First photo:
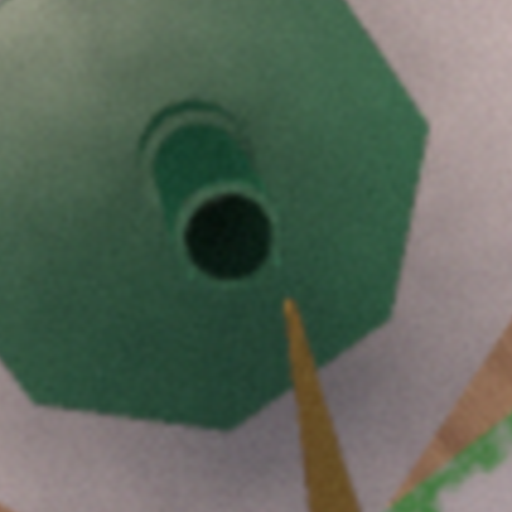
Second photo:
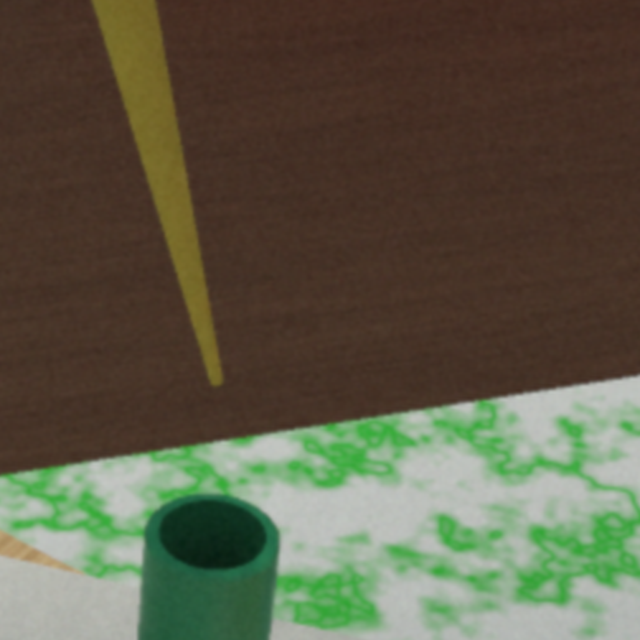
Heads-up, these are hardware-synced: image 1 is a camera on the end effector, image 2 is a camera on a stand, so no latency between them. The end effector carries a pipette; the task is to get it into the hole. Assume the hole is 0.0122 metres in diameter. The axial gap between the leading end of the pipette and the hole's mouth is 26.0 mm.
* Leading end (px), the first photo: x=289, y=304
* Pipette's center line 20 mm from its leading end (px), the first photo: x=308, y=391
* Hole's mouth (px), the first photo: x=229, y=237
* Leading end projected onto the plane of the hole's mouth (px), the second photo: x=201, y=566
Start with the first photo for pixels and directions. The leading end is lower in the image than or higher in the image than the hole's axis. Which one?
Lower
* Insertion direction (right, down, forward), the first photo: [-0.17, -0.21, 0.96]
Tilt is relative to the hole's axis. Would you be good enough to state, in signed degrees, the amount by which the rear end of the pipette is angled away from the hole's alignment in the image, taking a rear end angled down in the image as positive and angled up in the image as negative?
+15°
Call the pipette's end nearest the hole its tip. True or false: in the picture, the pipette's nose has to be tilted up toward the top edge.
False
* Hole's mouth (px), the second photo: x=212, y=534
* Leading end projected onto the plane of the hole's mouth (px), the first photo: x=265, y=257
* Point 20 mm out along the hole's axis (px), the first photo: x=244, y=270
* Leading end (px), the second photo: x=216, y=381
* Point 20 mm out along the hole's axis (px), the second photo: x=224, y=394
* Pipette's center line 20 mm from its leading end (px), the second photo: x=180, y=233
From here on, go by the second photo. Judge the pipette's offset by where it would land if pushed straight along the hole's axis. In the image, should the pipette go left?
No
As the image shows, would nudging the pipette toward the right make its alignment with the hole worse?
No
